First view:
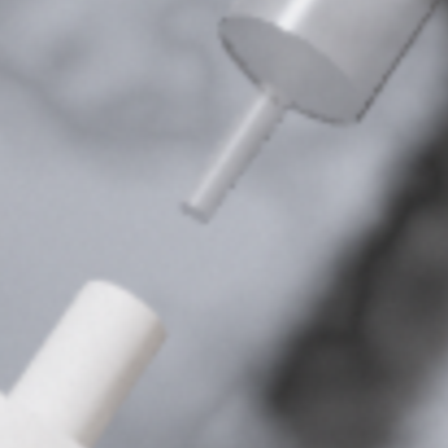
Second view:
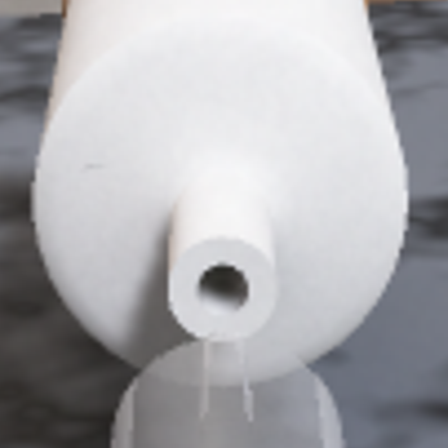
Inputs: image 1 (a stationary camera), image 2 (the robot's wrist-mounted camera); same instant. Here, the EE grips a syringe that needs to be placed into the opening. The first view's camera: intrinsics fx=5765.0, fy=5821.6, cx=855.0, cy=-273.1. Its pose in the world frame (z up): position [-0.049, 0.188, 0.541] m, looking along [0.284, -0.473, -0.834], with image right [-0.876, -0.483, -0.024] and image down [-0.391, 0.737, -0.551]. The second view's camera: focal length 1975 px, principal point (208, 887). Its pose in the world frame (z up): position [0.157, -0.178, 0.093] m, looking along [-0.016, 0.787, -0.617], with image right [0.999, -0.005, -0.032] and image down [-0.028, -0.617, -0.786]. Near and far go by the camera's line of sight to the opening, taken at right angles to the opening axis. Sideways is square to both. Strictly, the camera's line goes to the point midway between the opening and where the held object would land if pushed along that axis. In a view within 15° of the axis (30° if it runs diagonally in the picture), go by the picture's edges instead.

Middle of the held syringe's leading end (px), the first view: (193, 213)
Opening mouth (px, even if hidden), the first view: (126, 311)
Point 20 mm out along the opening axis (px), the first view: (232, 156)
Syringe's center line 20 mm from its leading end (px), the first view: (297, 61)
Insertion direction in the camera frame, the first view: [-0.48, 0.74, -0.47]
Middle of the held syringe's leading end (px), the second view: (224, 347)
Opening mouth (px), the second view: (222, 290)
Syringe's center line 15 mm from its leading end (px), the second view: (226, 425)
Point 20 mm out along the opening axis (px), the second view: (225, 384)
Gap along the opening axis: 13 mm
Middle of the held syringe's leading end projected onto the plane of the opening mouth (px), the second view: (222, 290)
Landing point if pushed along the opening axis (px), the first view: (126, 311)
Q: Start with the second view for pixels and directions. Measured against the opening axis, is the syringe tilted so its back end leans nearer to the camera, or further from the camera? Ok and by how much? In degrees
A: 0°
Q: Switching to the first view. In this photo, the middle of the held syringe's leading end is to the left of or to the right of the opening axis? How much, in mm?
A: 0 mm
